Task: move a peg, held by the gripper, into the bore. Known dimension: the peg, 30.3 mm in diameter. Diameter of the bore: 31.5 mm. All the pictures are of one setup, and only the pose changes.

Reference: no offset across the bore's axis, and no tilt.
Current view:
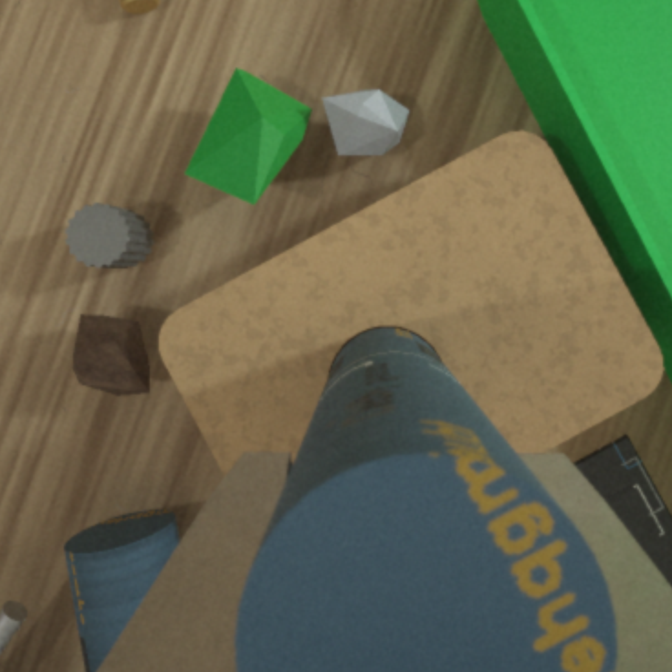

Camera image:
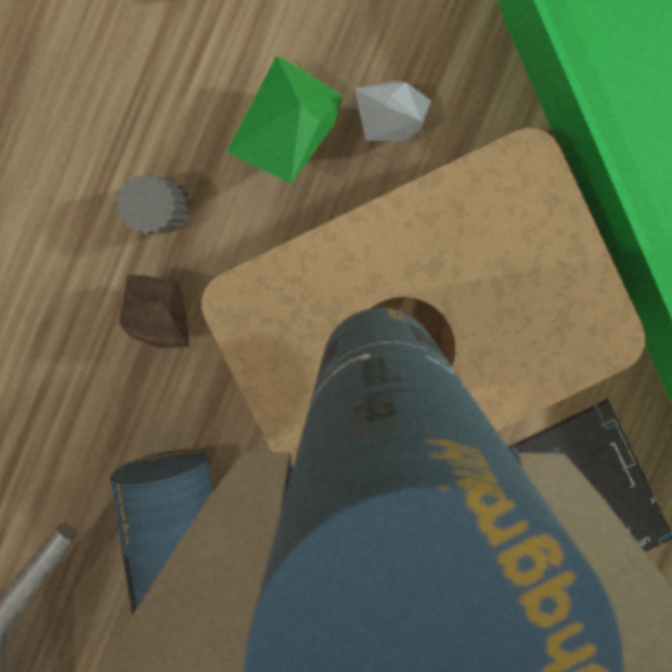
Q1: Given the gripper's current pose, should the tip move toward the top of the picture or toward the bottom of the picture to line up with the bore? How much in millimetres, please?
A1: 0.1 mm down

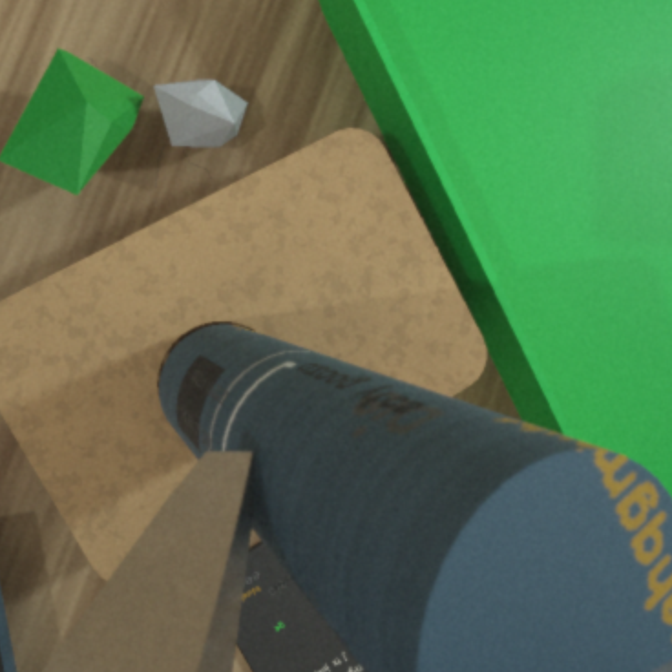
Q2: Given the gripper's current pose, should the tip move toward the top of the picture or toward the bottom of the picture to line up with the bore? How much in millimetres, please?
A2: 0.2 mm down

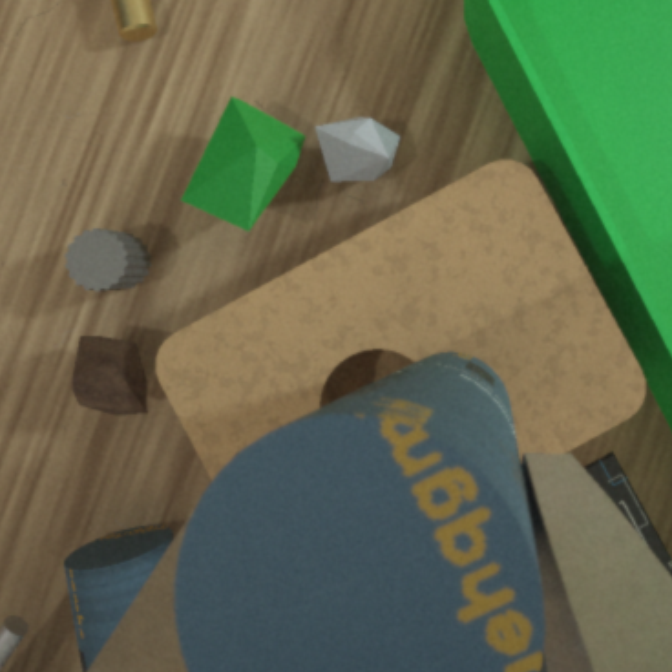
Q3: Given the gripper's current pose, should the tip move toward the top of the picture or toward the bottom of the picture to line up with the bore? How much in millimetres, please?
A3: 0.6 mm down

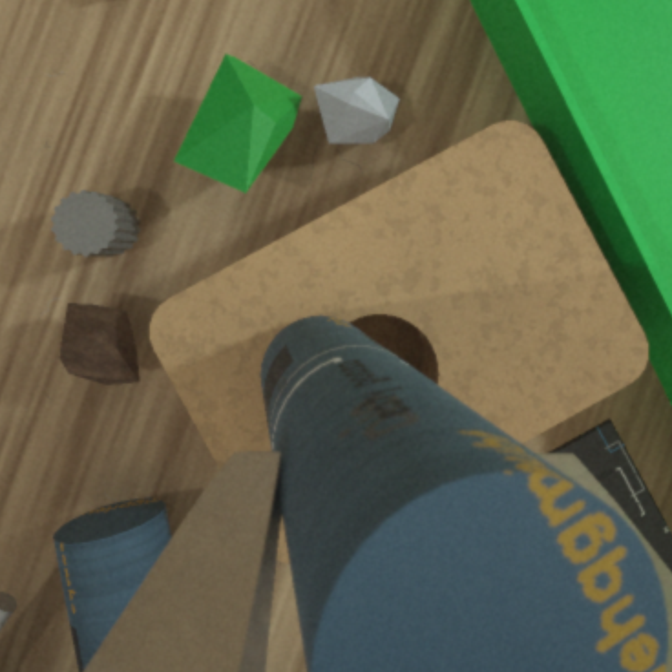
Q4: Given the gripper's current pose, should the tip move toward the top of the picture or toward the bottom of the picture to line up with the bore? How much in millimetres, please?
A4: 0.5 mm down

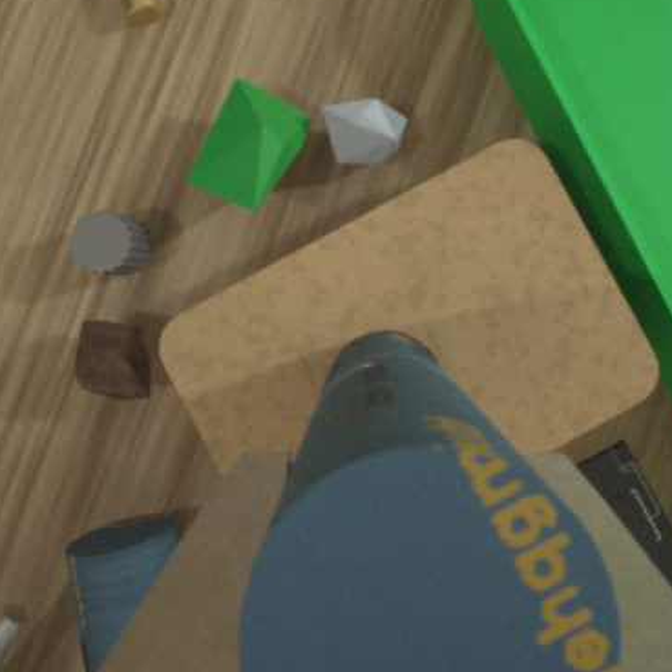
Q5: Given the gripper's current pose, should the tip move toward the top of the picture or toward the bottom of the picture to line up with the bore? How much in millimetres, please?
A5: 0.4 mm down

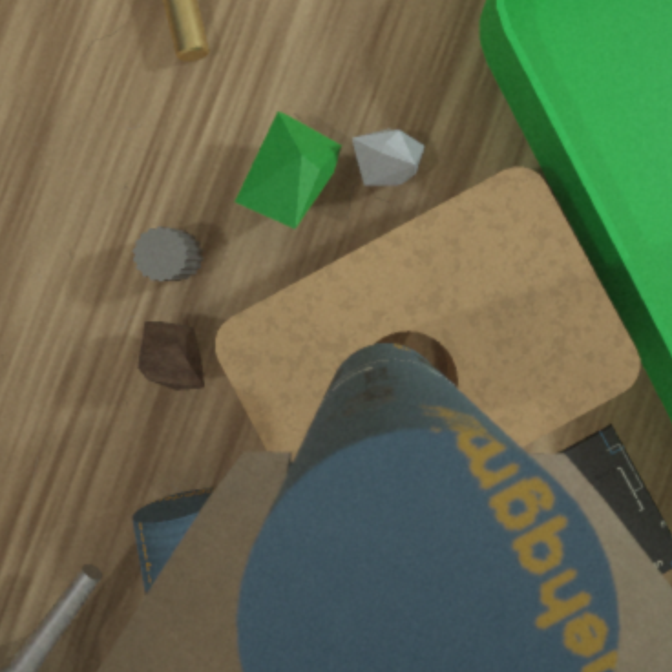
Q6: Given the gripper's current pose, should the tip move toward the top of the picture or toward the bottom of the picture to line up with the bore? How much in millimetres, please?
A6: 0.3 mm down

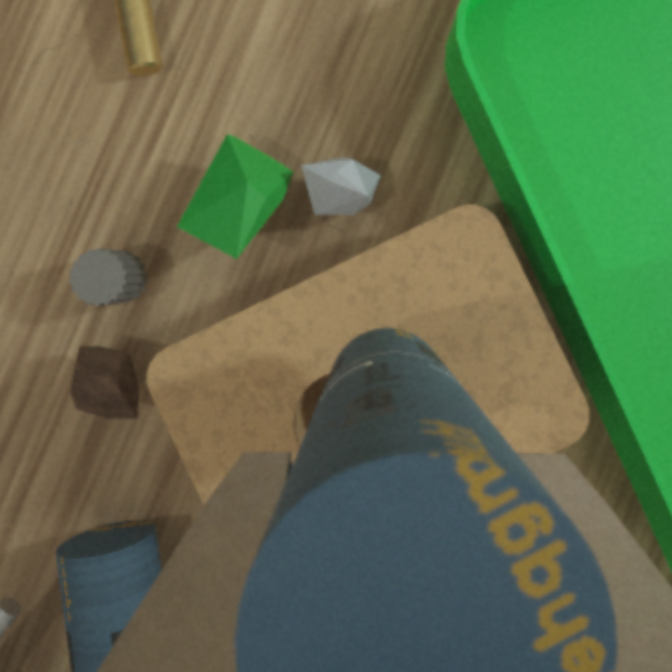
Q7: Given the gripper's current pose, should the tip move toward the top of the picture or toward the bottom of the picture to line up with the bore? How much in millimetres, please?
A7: 15.3 mm down
